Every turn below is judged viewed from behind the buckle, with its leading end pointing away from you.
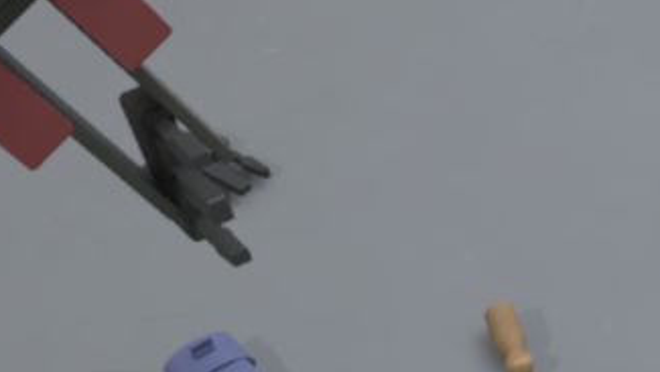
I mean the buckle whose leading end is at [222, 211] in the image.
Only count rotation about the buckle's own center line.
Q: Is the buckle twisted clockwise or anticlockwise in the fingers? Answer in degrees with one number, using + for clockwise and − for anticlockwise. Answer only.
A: -24.5
